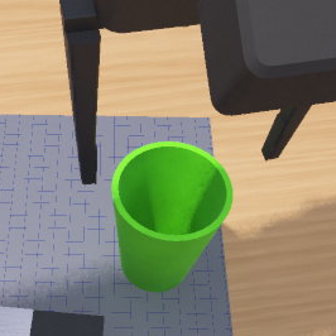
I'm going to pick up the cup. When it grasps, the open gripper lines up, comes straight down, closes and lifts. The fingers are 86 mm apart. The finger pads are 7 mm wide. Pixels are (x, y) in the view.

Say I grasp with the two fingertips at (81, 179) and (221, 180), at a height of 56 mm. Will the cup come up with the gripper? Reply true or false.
false
